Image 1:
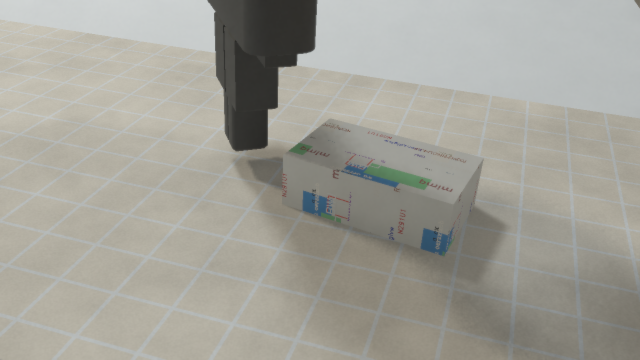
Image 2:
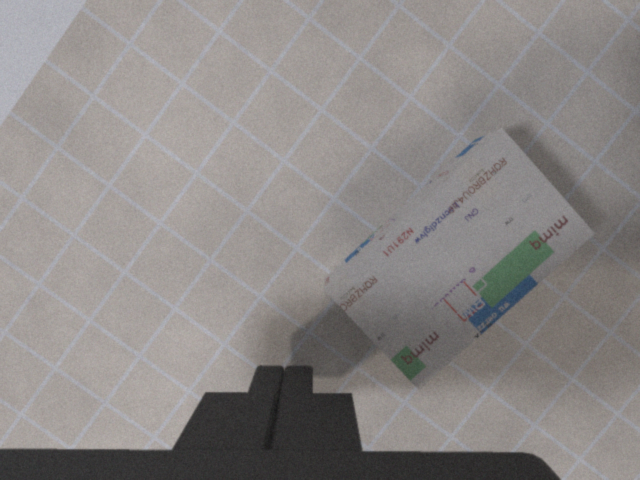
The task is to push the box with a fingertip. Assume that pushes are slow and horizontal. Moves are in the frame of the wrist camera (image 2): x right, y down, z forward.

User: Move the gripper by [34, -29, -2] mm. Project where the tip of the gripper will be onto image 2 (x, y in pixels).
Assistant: [385, 301]

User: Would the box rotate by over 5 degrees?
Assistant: No.
